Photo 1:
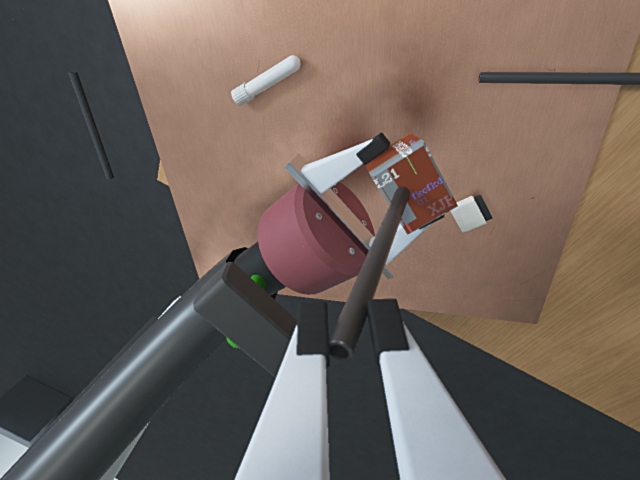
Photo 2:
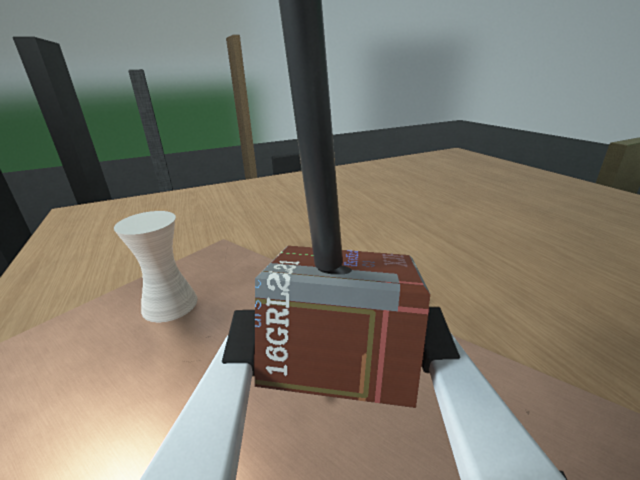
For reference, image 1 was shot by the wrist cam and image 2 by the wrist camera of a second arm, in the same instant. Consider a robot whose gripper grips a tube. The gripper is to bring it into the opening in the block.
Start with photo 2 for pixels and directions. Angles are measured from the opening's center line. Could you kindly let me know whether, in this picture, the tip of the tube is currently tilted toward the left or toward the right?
The tip is tilted toward the right.
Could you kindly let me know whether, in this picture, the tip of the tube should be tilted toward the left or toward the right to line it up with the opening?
The tip should be tilted toward the left.
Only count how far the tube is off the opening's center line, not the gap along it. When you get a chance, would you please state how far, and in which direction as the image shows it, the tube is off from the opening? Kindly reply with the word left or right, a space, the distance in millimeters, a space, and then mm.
left 1.8 mm
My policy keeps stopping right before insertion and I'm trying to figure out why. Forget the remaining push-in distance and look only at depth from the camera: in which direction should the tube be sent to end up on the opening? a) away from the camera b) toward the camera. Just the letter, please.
b
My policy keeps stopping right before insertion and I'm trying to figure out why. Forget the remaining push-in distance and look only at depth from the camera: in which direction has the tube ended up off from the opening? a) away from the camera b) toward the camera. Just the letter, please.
a
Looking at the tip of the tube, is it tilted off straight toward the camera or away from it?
Away
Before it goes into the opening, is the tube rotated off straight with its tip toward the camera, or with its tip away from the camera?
It's rotated with its tip away from the camera.
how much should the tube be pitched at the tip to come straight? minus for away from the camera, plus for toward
+19.5°
